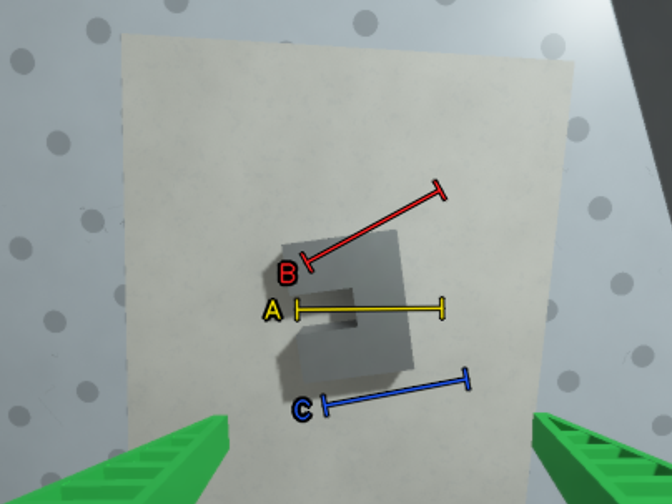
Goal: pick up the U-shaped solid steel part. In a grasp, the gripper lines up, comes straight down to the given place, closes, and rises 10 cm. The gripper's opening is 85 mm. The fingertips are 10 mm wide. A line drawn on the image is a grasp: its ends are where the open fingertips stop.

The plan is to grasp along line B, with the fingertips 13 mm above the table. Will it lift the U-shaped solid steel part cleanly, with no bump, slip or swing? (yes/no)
no
